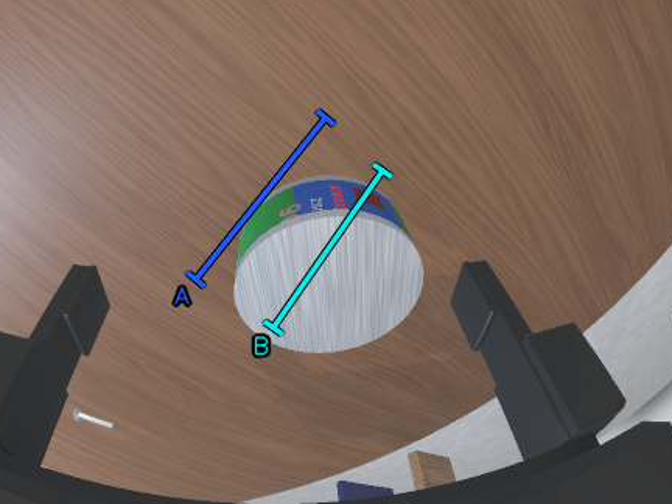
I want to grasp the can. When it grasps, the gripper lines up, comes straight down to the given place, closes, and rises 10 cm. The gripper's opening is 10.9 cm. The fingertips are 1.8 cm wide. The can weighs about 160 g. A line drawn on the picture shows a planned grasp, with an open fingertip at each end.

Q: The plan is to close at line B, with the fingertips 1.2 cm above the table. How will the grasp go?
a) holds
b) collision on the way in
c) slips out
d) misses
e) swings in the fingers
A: a
